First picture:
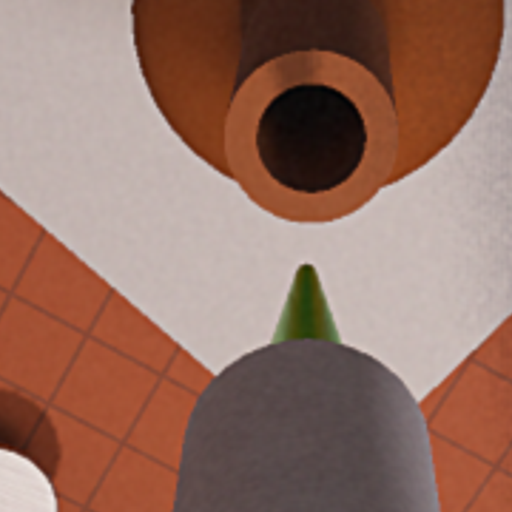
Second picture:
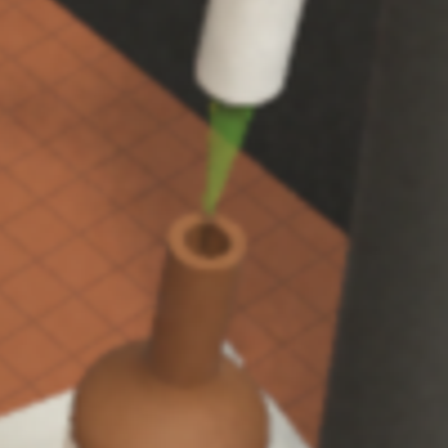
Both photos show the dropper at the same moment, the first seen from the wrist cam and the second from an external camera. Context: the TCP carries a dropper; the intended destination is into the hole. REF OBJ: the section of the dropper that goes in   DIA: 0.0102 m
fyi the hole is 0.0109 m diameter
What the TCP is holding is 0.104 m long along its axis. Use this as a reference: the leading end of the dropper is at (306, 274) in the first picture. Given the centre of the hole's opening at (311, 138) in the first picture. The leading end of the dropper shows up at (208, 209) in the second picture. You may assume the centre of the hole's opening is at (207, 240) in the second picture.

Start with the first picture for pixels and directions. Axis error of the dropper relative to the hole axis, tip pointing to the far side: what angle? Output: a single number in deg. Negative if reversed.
0
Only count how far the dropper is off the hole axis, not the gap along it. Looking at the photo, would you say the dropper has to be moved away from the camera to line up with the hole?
No
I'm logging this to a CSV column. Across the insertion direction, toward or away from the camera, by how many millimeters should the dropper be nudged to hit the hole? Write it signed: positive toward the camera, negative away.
8.0
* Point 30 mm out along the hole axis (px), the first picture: (306, 226)
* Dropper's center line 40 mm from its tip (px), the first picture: (306, 445)
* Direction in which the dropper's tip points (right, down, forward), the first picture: [0.04, -0.45, 0.89]
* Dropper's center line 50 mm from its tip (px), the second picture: (245, 45)
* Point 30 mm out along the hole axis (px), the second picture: (226, 148)
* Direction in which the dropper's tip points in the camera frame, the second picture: [0.00, 0.63, 0.77]
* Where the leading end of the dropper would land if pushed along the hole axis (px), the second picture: (196, 265)
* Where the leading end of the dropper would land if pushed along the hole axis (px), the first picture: (309, 217)
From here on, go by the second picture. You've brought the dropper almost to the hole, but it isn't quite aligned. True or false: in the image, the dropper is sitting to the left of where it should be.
True
